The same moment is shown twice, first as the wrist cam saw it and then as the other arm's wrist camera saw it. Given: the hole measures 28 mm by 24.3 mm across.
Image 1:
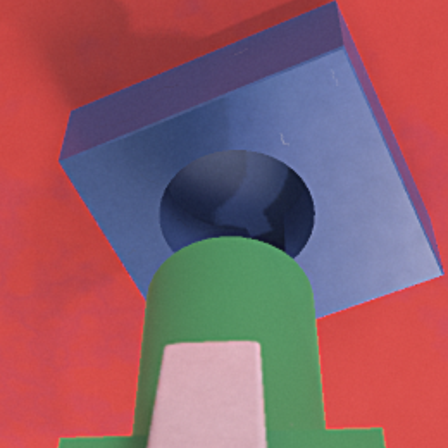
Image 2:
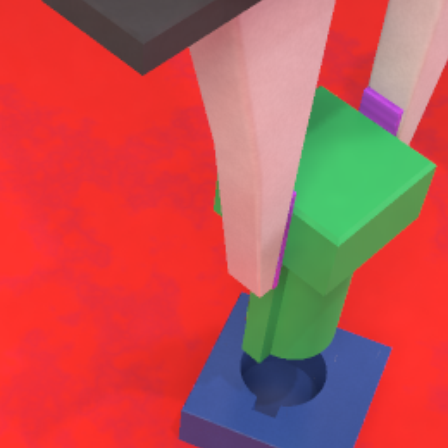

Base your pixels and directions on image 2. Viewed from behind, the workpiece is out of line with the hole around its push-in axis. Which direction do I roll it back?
Counterclockwise

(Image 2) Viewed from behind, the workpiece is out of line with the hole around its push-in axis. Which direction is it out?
Clockwise

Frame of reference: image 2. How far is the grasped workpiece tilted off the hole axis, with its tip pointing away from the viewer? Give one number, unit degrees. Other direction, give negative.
0.0

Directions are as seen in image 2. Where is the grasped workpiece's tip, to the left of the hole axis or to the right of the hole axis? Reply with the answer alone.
left

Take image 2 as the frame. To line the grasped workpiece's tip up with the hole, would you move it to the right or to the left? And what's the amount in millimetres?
1 mm right

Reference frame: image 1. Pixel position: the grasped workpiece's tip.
(230, 305)

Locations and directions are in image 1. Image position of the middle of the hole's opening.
(236, 217)

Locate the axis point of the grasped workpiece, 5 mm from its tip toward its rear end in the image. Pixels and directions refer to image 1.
(229, 328)

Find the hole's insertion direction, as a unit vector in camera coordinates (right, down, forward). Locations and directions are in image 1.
[0.02, -0.56, 0.83]

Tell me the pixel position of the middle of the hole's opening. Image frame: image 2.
(283, 368)

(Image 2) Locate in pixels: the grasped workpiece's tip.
(290, 321)

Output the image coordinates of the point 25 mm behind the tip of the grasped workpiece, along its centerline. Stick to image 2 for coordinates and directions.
(305, 260)

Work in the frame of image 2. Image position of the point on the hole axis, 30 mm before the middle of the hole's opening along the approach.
(299, 304)

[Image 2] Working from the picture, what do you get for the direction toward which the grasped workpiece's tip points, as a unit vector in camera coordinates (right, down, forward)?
[-0.07, 0.53, 0.85]

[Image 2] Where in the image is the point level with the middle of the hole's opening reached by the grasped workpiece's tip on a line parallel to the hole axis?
(280, 367)

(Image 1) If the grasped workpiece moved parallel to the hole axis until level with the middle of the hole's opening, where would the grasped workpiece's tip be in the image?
(230, 219)
